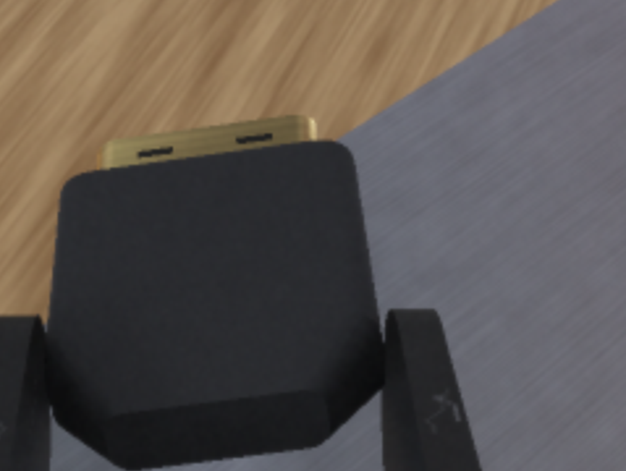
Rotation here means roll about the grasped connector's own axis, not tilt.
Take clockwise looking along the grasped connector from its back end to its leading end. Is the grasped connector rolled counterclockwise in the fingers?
Yes
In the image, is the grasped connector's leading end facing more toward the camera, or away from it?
Away
